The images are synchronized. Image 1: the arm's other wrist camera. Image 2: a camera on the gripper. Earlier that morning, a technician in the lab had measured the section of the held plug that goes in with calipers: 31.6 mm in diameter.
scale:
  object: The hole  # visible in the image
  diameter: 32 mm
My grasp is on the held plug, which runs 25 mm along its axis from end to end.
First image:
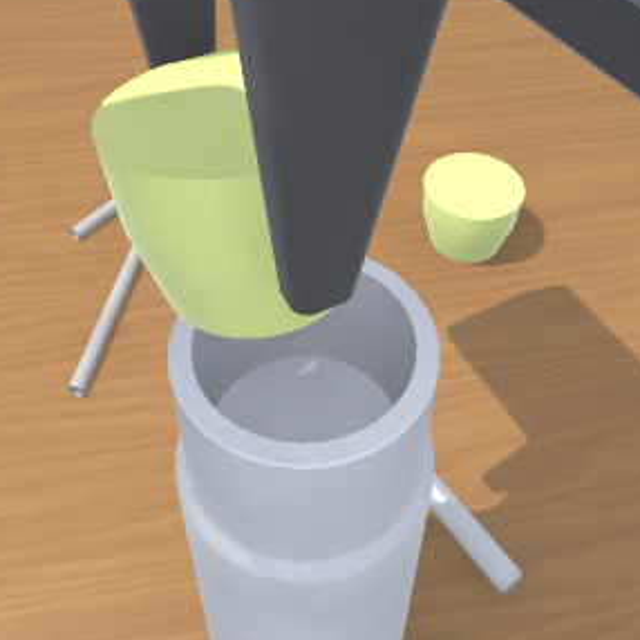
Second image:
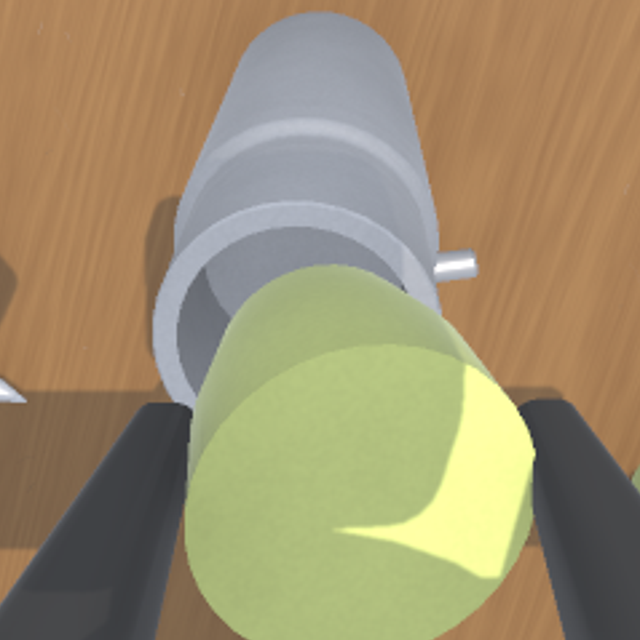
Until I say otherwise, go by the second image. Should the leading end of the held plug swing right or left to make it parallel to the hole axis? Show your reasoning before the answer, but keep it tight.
Leading end at (322, 361)
20 mm back along its center line: (355, 473)
If it were straight, that would be at (317, 474)
The difference has a component of 38.1 px right
At about 10.26 px/mm, that's 38.1 / 10.26 = 3.7 mm
Its tail end leans asin(3.7 / 20) = 11° that way, so its leading end points left
=> right
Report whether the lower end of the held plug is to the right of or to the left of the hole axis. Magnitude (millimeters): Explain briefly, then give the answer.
Leading end at (322, 361), hole at (297, 339)
Gap along the axis ≈ 12.8 mm
Pushed straight in, it lands at (324, 307)
Its miss has a component of 24.8 px right
Scale that way ≈ 7.63 px/mm
Offset = 24.8 / 7.63 = 3.3 mm
=> 3.3 mm right
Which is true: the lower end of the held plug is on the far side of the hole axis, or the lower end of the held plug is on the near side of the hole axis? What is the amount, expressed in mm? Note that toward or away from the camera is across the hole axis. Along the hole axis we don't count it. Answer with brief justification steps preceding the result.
The second image: leading end at (322, 361), hole at (297, 339)
The first image: leading end at (260, 273), hole at (304, 341)
Let g be the gap along the axis, d the offset away from the second image's camera, and s the offset to the right in the second image
s ≈ 3.3 mm
In the second image it looks 2.2 mm out along the axis: 0.5 g + 0.86 d - 0.02 s = 2.2
In the first image it looks -5.7 mm across the axis (right is positive): 0.93 d - 0.37 s = -5.7
Solving: g = 12.8 mm, d = -4.8 mm
=> 4.8 mm to the near side
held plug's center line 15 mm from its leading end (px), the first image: (246, 177)
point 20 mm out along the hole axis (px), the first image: (303, 242)
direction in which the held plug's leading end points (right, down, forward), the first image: [0.08, 0.85, 0.52]
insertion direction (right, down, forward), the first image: [0.00, 0.75, 0.66]
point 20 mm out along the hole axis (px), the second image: (288, 434)
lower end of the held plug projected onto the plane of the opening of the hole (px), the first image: (263, 334)
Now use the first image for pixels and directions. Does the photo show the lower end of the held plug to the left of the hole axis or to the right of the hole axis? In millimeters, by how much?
5.7 mm left
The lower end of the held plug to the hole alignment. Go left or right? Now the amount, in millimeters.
5.7 mm right
